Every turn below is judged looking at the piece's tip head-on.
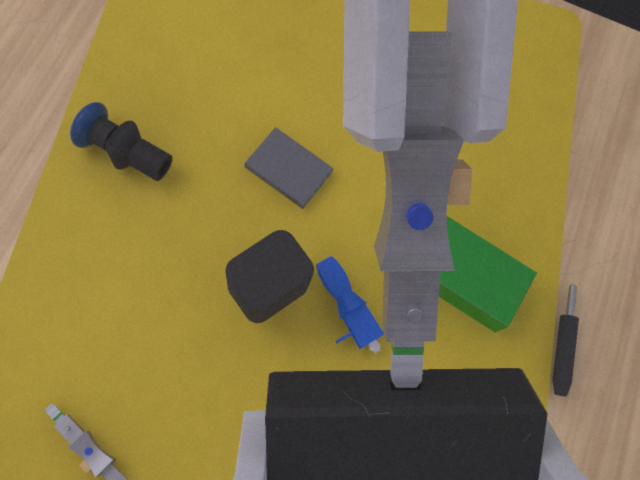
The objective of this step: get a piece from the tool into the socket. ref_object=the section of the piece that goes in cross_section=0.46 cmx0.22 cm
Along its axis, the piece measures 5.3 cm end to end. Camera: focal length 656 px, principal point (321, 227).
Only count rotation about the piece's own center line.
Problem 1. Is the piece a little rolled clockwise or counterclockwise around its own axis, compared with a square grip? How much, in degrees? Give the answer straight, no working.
19.3° counterclockwise
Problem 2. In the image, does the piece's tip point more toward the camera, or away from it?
Away
